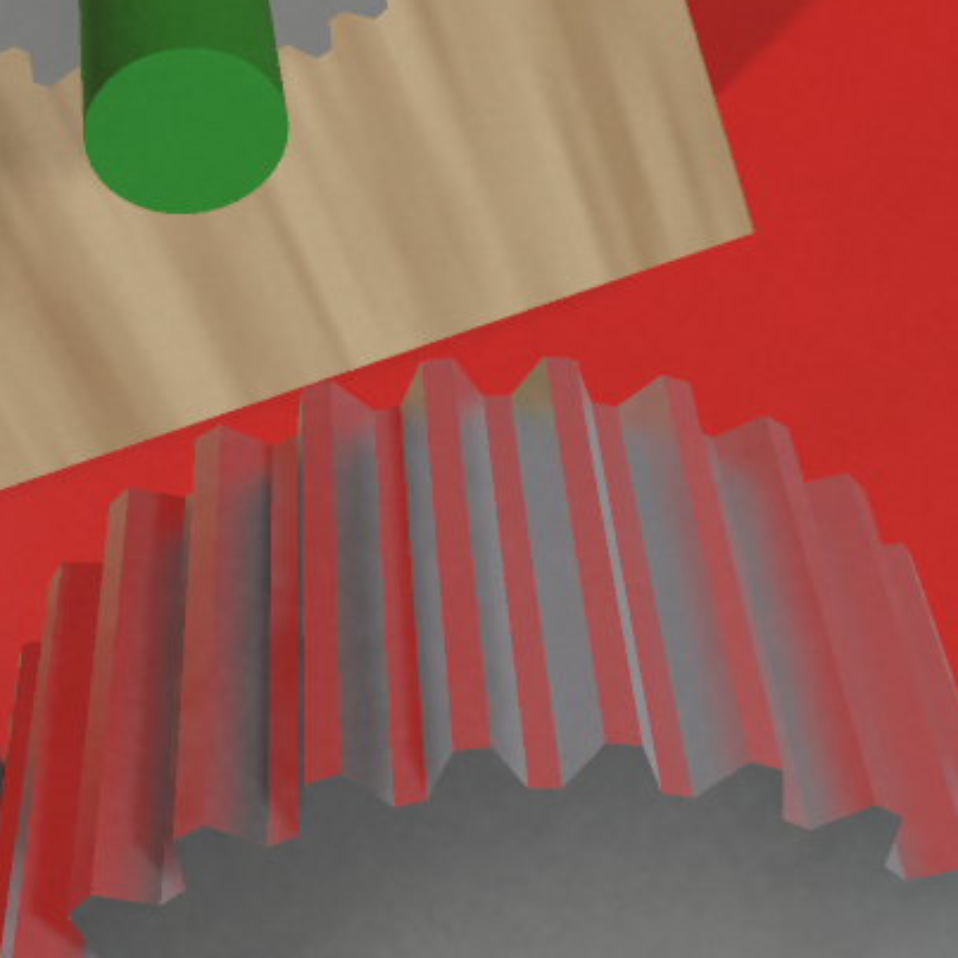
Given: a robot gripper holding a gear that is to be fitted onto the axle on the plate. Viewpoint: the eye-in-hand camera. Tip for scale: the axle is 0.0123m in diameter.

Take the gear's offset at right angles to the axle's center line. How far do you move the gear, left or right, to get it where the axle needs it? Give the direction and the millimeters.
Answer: 11.0 mm left
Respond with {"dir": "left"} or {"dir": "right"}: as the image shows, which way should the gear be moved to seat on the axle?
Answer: {"dir": "left"}
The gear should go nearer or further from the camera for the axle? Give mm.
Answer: Nearer, 16.0 mm.
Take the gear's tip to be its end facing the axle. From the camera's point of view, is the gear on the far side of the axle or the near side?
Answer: The far side
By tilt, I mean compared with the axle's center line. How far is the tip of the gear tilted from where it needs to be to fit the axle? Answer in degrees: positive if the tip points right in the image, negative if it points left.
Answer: +4.9°
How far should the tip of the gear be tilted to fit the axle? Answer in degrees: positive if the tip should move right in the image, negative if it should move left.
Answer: -4.9°
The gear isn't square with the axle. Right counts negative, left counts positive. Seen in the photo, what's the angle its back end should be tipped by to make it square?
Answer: -4.9°
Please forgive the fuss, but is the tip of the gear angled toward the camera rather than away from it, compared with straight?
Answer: No
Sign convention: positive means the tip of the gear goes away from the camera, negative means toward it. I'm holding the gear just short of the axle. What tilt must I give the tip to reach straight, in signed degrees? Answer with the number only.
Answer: -4.4
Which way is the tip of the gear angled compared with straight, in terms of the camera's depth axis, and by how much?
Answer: Away from the camera, 4.4°
